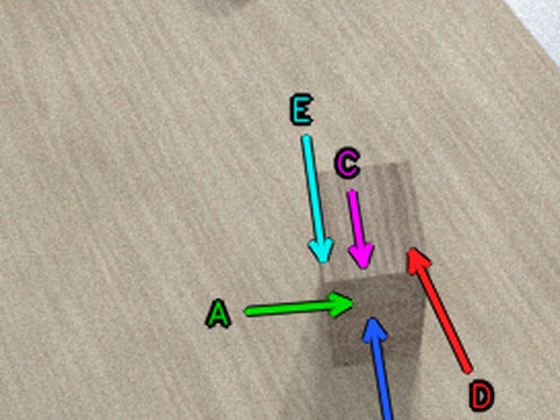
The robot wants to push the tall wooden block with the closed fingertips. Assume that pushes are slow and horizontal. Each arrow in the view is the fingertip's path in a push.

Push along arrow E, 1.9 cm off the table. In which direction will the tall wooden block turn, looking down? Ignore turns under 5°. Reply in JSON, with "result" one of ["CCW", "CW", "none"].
{"result": "CCW"}
